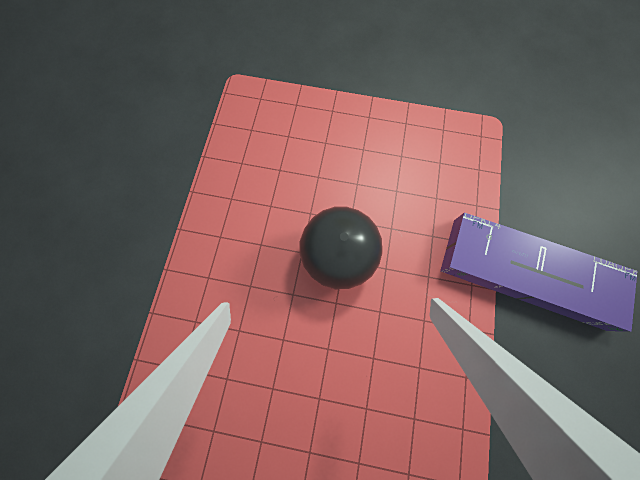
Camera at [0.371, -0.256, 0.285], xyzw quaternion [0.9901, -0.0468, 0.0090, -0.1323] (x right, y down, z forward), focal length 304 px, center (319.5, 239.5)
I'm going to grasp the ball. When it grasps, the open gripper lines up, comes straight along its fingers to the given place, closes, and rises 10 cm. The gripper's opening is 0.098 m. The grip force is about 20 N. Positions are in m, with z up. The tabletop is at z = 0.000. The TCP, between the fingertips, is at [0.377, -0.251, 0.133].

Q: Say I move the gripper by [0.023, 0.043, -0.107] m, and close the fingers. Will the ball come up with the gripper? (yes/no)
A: yes
